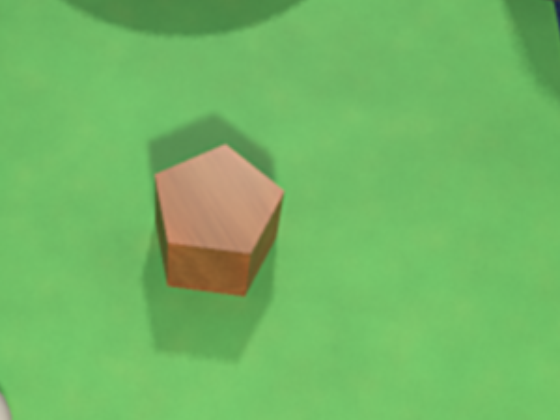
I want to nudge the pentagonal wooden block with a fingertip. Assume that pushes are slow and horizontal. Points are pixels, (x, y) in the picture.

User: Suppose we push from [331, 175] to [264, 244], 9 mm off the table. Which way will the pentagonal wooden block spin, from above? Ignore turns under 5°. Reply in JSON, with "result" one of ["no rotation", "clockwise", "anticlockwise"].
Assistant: {"result": "clockwise"}
